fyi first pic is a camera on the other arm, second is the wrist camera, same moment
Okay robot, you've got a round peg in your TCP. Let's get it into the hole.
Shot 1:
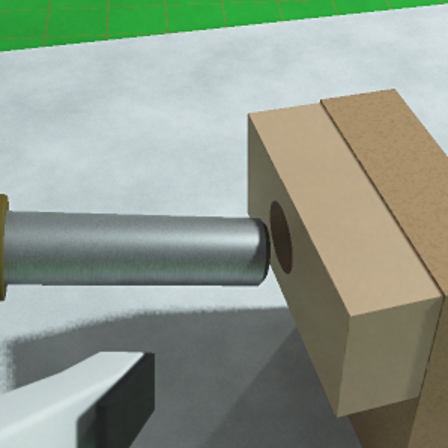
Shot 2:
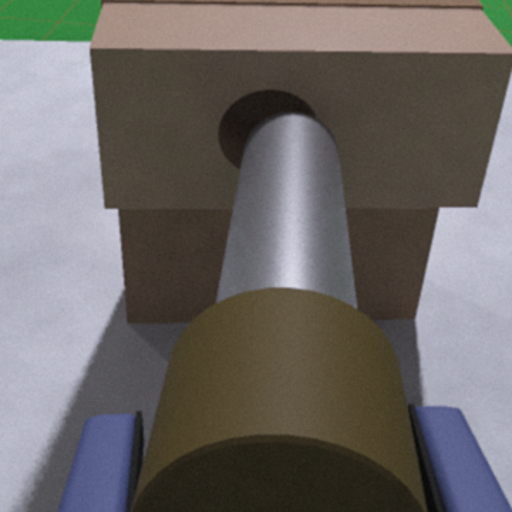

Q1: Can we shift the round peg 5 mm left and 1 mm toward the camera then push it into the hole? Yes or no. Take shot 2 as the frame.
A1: No. Swing the round peg's rear end 5° right and 11° away from the camera, pivoting on its leading end. Then make that move, and guide it straight in.
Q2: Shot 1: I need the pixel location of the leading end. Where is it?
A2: (263, 252)
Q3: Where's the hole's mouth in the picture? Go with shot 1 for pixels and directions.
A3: (280, 237)
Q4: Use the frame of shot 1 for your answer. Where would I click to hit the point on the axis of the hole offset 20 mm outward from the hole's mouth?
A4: (225, 248)
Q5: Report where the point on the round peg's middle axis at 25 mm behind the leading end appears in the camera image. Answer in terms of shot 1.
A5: (190, 250)
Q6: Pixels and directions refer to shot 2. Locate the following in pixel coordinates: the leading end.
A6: (291, 152)
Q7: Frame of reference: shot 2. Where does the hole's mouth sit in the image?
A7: (268, 134)
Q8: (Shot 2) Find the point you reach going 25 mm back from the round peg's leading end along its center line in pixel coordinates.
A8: (289, 198)
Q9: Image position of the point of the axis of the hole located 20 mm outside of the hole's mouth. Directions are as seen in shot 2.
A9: (274, 179)
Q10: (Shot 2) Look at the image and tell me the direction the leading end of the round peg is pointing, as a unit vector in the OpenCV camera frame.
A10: [0.05, -0.39, 0.92]
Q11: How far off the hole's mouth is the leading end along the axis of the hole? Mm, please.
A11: 8 mm
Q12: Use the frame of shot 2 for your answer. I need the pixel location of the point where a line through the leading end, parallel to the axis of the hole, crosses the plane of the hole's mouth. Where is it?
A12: (288, 135)
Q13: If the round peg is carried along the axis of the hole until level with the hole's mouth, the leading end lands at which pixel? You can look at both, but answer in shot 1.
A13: (285, 247)
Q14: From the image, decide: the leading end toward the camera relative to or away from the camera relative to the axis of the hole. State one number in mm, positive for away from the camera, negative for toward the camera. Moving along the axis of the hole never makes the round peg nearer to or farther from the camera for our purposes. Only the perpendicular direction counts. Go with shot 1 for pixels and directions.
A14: -3
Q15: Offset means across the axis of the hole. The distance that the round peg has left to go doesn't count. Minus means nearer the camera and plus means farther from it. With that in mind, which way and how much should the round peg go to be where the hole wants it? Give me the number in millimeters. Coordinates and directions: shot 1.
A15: +3 mm
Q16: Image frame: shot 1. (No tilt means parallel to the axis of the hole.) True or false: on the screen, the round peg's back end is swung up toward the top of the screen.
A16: True
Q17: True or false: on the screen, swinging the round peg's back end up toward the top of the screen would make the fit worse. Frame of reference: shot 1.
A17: True
